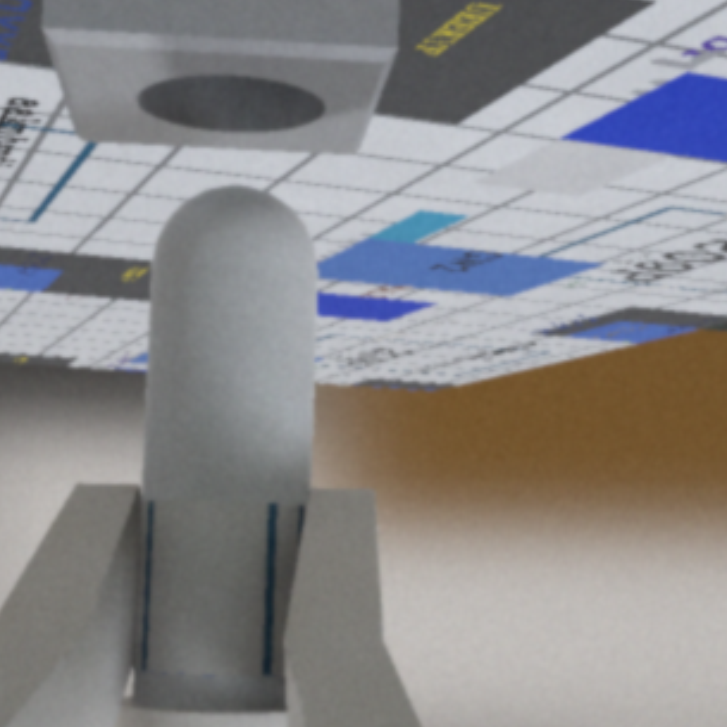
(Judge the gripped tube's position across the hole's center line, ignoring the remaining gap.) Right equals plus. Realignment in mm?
-1.0 mm

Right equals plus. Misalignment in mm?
1.0 mm
